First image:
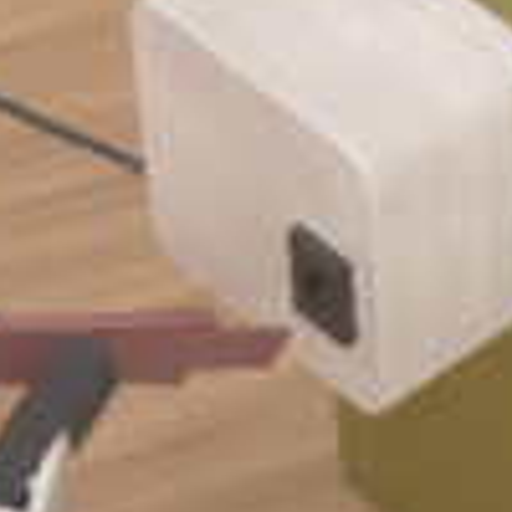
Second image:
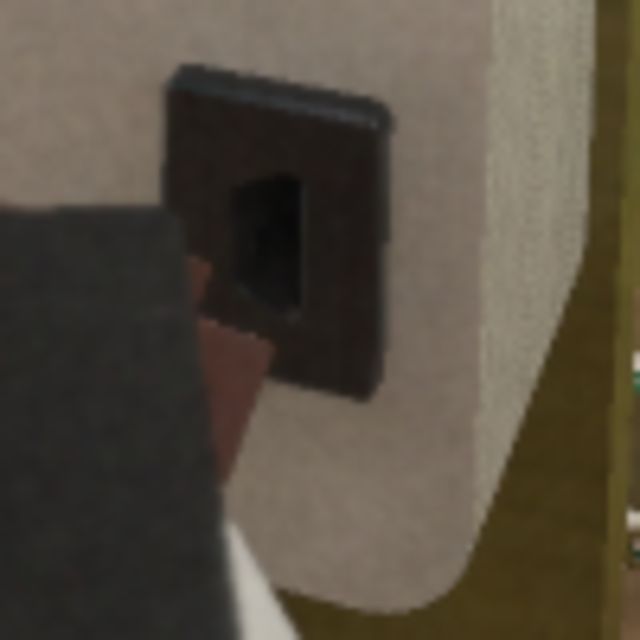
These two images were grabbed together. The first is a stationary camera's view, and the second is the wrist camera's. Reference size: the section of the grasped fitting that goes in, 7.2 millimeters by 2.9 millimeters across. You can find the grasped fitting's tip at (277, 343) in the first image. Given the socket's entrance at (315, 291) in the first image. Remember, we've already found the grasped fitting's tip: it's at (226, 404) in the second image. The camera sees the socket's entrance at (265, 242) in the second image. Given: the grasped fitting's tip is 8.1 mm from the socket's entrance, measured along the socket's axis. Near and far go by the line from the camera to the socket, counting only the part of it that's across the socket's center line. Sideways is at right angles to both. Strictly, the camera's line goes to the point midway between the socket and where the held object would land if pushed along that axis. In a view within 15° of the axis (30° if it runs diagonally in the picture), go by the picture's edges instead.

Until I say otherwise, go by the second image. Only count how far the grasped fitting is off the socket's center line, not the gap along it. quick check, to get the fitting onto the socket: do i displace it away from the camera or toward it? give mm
toward the camera, 4.0 mm
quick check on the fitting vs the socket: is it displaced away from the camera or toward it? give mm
away from the camera, 4.0 mm
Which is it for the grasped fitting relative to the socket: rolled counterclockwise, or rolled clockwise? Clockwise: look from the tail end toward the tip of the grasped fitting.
clockwise
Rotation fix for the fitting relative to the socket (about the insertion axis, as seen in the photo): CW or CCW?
CCW
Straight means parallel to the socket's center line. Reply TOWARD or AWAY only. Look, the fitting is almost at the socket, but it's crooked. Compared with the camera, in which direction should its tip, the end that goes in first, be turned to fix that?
TOWARD
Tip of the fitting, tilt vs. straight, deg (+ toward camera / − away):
-30.5°
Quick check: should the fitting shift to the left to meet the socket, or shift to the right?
It should shift to the left.
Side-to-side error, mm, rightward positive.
2.5 mm
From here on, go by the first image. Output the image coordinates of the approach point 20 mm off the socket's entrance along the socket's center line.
(208, 359)
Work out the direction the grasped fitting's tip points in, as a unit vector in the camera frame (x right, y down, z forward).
[0.64, -0.04, 0.76]
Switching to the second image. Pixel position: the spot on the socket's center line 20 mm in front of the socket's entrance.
(139, 445)
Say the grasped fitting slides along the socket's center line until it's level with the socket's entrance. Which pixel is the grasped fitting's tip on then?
(272, 325)
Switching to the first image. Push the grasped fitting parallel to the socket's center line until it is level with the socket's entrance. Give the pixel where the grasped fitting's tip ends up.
(319, 316)
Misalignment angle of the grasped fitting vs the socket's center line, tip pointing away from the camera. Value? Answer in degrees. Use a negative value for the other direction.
27.0
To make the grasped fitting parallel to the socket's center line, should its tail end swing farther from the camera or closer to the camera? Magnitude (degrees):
farther, 27.0 degrees
